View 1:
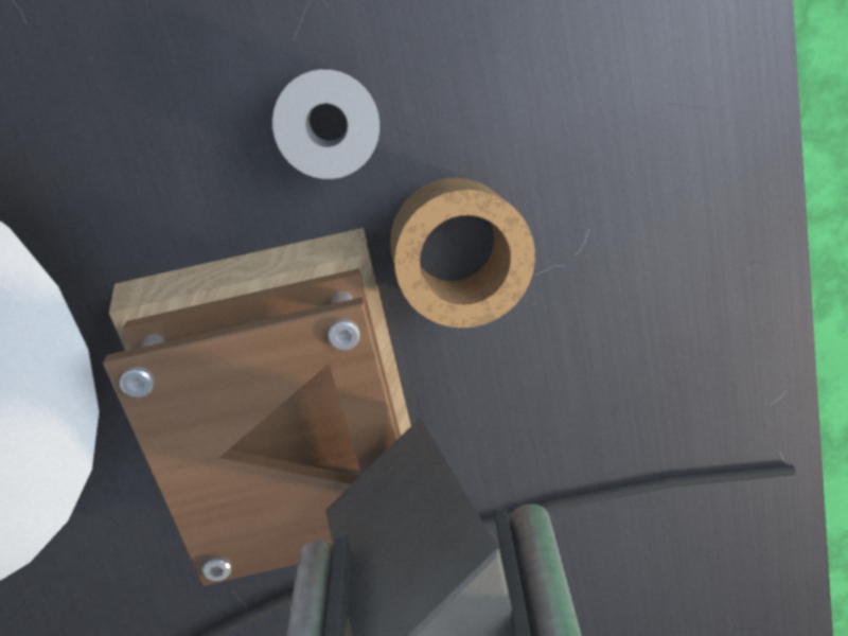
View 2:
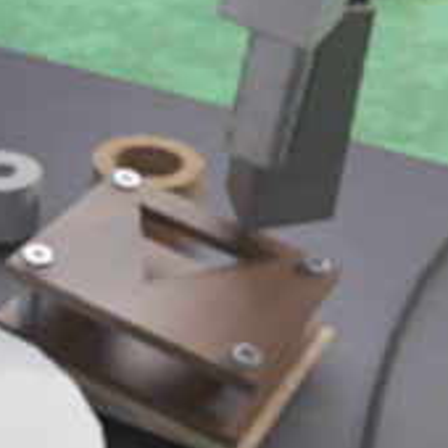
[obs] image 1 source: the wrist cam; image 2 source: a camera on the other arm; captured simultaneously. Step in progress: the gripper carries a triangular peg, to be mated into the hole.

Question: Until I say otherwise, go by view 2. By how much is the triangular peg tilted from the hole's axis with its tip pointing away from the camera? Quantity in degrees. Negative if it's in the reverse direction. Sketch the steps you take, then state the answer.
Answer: Tip at (266, 214)
10 mm back along its center line: (273, 177)
If it were straight, that would be at (276, 180)
The difference has a component of 3.7 px further from the camera
At about 2.04 px/mm, that's 3.7 / 2.04 = 1.8 mm
Its back end leans asin(1.8 / 10) = 10° that way, so its tip points nearer to the camera
So: -10
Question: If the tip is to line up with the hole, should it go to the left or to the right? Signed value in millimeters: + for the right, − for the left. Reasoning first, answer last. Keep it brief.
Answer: Tip at (266, 214), hole at (181, 245)
Gap along the axis ≈ 6.6 mm
Pushed straight in, it lands at (259, 236)
Its miss has a component of 72.8 px to the right
Scale that way ≈ 4.06 px/mm
Offset = 72.8 / 4.06 = 17.9 mm
So: -17.9
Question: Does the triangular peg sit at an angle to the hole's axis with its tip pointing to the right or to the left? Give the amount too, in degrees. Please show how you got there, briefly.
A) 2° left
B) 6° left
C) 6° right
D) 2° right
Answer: Tip at (266, 214)
10 mm back along its center line: (273, 177)
If it were straight, that would be at (276, 180)
The difference has a component of 4.0 px to the left
At about 4.12 px/mm, that's 4.0 / 4.12 = 1.0 mm
Its back end leans asin(1.0 / 10) = 6° that way, so its tip points to the right
So: C
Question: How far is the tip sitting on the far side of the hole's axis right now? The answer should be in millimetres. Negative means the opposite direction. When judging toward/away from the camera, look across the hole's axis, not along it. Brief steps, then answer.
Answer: View 2: tip at (266, 214), hole at (181, 245)
View 1: tip at (397, 484), hole at (305, 437)
Let g be the gap along the axis, d the offset away from view 2's camera, and s the offset to the right in view 2
s ≈ 17.9 mm
In view 2 it looks 12.7 mm out along the axis: 0.83 g + 0.55 d - 0.02 s = 12.7
In view 1 it looks 21.2 mm across the axis (right is positive): 0.84 d + 0.54 s = 21.2
Solving: g = 6.6 mm, d = 13.7 mm
So: 13.7
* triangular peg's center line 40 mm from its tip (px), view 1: (443, 591)
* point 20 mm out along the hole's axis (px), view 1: (302, 494)
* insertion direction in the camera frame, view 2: [-0.18, 0.80, 0.57]
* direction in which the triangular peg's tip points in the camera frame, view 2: [-0.12, 0.91, 0.41]
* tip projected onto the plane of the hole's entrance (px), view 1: (395, 467)
